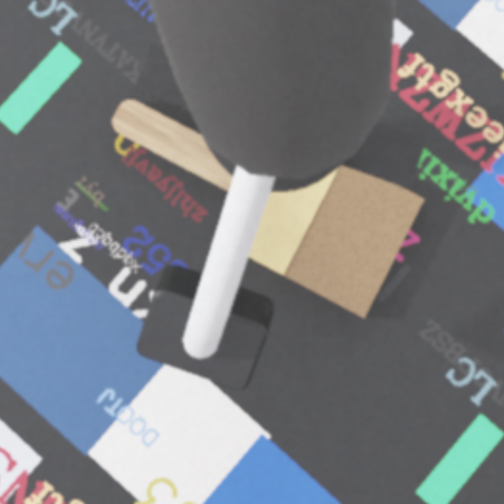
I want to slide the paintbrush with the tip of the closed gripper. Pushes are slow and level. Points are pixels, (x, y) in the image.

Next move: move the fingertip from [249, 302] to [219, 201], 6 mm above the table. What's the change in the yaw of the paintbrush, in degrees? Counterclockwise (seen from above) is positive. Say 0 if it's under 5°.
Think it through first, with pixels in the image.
In the image, it goes mostly up.
The center of mass is at [286, 201].
The push's line passes left of the center of mass.
Pushing up, left of the center of mass, turns it clockwise.
Answer: -21
